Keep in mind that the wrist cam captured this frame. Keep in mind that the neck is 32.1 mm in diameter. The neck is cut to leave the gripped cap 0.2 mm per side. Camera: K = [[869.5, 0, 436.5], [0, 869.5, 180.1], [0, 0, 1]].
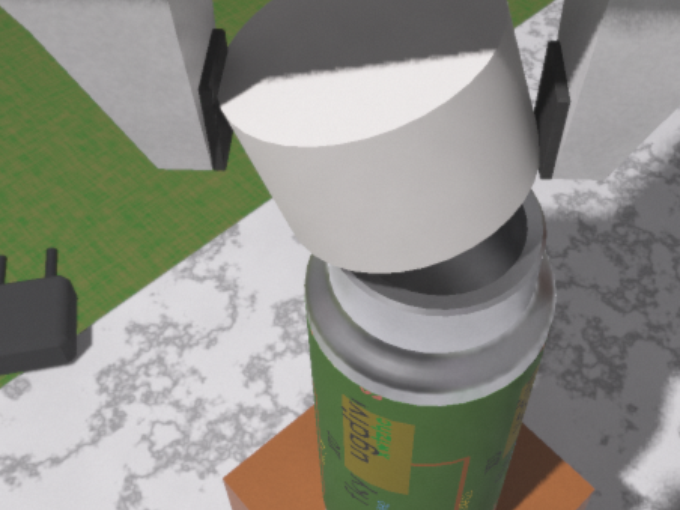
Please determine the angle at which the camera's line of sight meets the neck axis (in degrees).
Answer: 39
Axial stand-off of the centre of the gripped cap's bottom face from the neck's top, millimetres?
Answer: 8 mm
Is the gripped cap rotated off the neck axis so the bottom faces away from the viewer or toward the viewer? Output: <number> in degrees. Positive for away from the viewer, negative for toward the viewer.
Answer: -2
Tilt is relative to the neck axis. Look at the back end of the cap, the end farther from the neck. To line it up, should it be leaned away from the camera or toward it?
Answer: Toward it
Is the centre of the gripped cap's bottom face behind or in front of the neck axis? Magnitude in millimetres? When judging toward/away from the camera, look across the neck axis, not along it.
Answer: 2 mm behind
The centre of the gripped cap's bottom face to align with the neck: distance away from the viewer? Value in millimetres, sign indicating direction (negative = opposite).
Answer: -2
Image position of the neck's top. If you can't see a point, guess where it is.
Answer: (437, 219)
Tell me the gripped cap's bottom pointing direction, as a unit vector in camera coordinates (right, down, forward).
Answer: [0.25, 0.67, 0.69]
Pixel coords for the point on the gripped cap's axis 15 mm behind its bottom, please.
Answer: (378, 87)
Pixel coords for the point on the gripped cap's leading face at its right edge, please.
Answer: (541, 148)
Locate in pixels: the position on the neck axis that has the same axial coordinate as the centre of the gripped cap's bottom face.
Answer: (441, 182)
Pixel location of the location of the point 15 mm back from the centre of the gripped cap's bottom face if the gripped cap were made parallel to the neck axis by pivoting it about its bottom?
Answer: (415, 88)
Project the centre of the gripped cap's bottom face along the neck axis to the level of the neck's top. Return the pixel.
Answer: (408, 205)
